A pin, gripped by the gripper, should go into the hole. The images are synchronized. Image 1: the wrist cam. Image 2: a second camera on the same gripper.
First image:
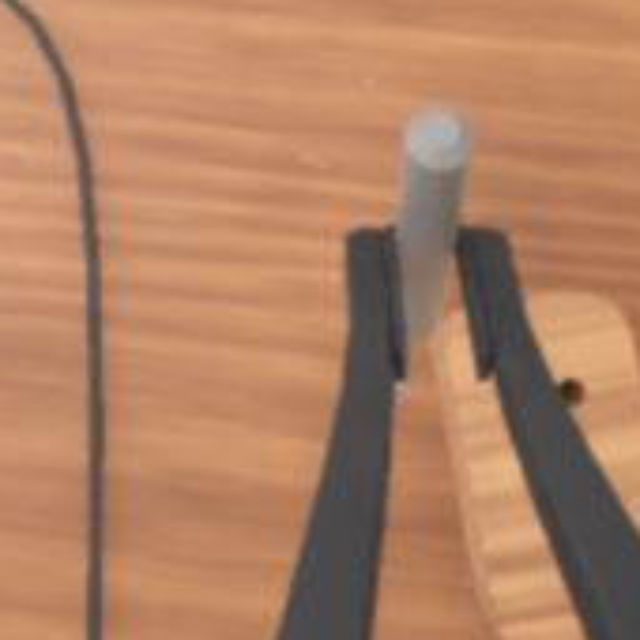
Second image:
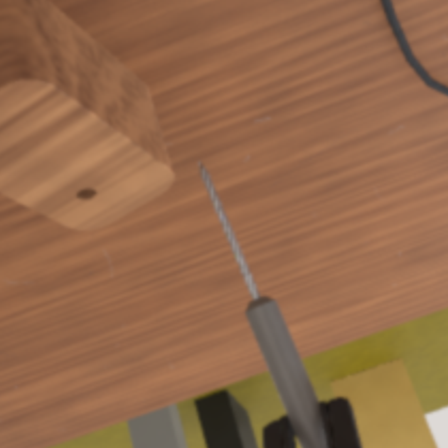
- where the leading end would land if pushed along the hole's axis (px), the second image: [194, 145]
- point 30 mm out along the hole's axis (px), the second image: [110, 298]
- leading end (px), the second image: [199, 161]
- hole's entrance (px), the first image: [571, 392]
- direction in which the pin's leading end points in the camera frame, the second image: [-0.39, -0.92, 0.10]
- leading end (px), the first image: [401, 394]
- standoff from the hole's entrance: 4.8 mm
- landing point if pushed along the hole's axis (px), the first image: [399, 392]
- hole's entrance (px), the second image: [86, 194]
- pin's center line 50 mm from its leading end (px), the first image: [417, 286]
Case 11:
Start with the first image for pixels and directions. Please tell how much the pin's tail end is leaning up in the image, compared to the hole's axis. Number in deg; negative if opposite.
21
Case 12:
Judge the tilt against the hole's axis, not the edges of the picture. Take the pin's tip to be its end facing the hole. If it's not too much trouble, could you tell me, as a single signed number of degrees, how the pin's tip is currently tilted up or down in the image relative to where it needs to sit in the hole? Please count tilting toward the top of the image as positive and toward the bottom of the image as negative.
-21°
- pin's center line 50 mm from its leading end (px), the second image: [279, 352]
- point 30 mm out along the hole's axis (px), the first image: [609, 407]
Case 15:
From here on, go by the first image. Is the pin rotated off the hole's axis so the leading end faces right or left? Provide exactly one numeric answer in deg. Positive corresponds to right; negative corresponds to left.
1
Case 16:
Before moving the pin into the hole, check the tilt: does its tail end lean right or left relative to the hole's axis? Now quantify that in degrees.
left, 1°
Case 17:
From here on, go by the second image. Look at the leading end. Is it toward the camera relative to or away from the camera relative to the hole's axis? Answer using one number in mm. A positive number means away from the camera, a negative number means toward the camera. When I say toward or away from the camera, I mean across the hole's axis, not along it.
-8.8
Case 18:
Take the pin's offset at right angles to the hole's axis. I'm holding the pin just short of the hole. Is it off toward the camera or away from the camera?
It's off toward the camera.
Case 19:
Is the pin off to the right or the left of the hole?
It's off to the right.
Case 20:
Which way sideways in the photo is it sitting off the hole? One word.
right
